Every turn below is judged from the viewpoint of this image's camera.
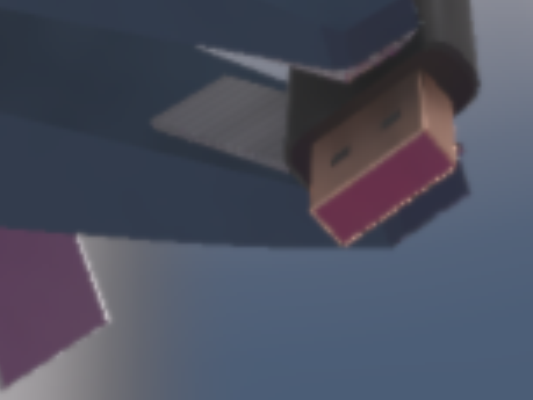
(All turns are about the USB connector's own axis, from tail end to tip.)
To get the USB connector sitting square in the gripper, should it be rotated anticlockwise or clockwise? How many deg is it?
Clockwise, 23°
